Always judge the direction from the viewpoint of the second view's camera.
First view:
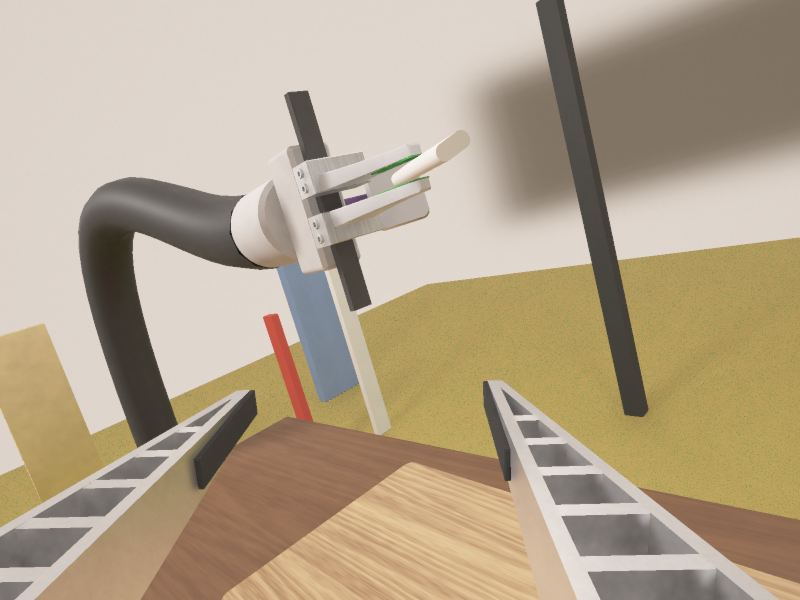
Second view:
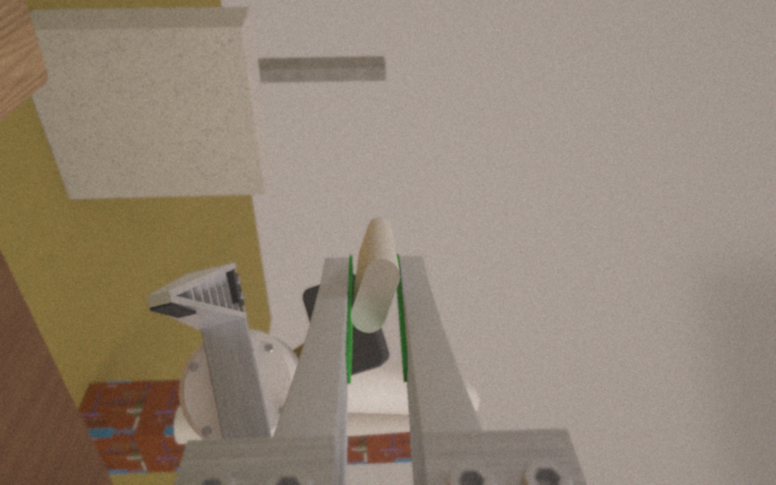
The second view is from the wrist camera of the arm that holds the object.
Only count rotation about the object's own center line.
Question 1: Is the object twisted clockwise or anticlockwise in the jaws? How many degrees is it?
Clockwise, 20.1°

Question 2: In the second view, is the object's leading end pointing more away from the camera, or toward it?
Away
